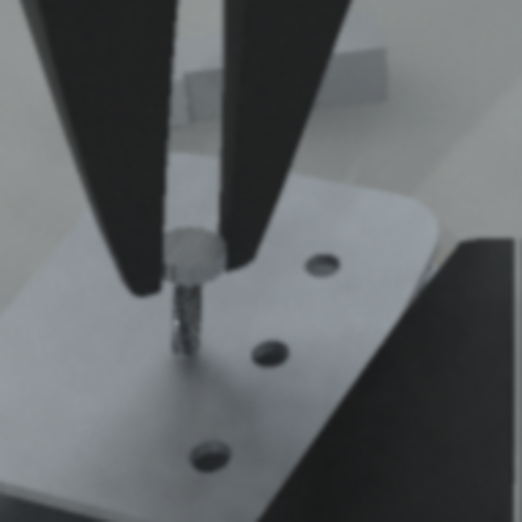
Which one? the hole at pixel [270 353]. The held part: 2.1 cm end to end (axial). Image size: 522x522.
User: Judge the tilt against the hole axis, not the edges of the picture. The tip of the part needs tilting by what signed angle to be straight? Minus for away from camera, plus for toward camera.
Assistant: -5.4°
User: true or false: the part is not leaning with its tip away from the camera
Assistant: true
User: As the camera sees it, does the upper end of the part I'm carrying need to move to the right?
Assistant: No
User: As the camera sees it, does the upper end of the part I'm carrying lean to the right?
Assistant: Yes
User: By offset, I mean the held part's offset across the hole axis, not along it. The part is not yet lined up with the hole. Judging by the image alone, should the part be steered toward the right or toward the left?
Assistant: Toward the right
